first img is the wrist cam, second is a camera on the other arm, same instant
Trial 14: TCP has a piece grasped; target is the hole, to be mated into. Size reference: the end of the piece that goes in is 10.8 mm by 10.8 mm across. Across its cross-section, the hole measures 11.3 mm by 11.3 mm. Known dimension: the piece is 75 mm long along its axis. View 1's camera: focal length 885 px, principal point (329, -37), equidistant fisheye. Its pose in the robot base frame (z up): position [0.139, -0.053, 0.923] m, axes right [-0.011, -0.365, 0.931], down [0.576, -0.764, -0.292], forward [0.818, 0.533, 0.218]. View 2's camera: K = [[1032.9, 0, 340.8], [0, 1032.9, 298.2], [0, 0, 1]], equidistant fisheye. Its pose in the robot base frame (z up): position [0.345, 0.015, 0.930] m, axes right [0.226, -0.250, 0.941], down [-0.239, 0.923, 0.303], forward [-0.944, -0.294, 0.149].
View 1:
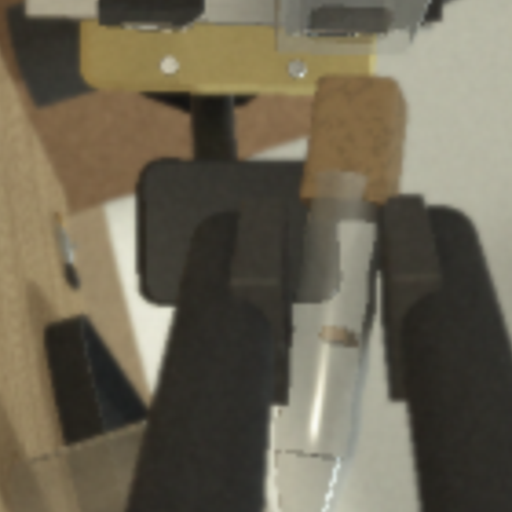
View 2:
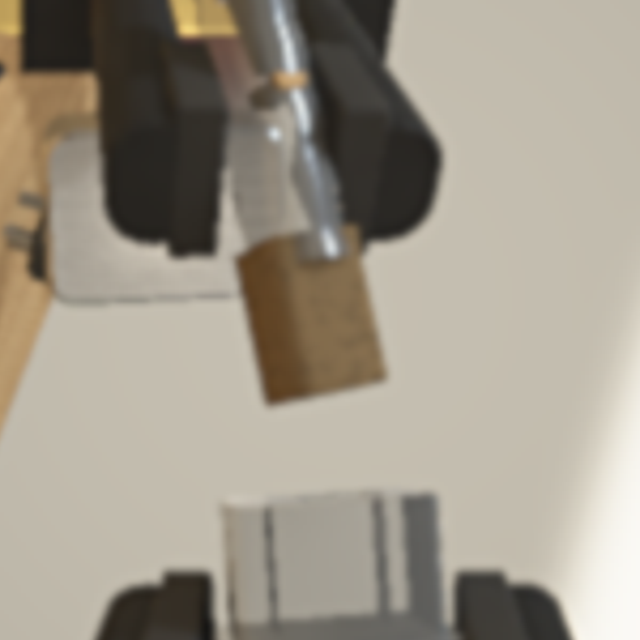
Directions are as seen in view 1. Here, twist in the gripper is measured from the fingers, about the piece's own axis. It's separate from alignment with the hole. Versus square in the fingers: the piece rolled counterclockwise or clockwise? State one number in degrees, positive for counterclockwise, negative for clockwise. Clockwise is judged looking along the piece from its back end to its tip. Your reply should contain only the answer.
+13.3
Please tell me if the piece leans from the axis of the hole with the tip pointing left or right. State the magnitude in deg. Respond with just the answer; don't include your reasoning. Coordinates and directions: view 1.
Right, 8.9°
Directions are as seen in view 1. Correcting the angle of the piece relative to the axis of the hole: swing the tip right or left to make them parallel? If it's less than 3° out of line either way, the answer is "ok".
Left
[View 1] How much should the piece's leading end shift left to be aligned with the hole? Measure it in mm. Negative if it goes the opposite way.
+1.6
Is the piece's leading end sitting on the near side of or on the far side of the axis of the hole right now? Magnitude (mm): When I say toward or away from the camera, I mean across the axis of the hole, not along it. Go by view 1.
Near side, 1.3 mm
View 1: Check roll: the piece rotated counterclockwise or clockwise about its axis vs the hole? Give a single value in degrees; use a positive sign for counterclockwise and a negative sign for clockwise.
+19.3
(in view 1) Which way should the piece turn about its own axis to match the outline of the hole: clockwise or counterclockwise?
Clockwise
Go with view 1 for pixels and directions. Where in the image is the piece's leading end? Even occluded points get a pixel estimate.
(363, 91)
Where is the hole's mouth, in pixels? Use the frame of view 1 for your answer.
(349, 25)
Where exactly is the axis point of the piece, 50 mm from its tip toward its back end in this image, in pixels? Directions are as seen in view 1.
(311, 483)
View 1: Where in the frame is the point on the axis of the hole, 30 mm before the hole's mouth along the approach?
(357, 242)
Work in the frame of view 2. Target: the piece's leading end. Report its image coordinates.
(326, 394)
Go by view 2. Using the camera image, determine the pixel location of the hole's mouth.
(321, 496)
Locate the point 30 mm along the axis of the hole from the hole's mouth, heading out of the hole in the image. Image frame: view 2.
(303, 204)
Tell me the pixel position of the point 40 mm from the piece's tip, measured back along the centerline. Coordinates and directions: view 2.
(248, 32)
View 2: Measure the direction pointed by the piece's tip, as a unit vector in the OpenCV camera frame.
[0.21, 0.97, -0.10]
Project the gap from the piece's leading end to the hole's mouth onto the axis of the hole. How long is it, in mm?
10.3 mm
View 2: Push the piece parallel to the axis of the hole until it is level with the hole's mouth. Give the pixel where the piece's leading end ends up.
(332, 495)
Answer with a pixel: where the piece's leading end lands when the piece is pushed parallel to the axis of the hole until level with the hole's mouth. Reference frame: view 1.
(360, 20)
